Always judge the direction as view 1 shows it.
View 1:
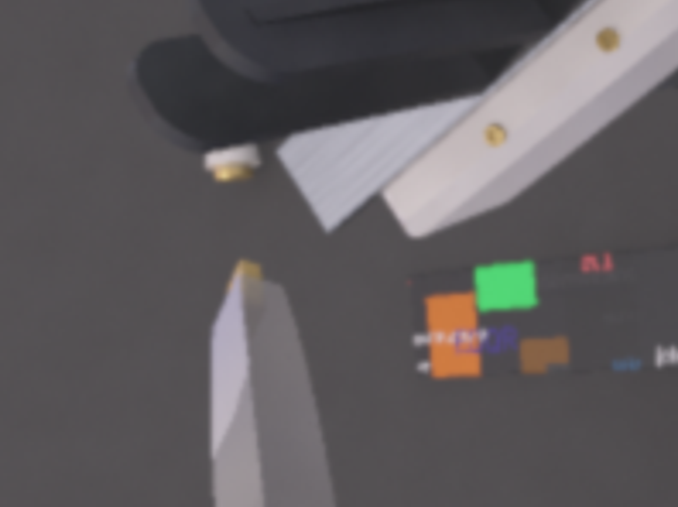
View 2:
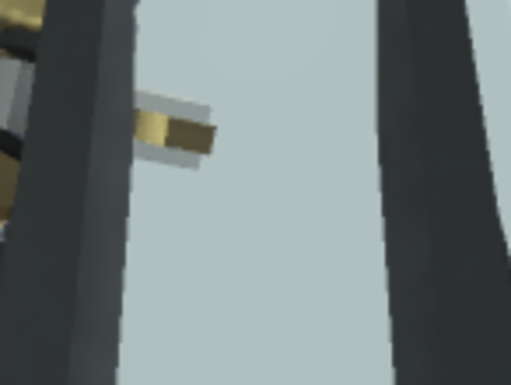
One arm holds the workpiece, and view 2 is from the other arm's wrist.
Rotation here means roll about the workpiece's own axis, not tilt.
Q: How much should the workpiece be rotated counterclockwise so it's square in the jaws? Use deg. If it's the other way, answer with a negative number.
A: 20
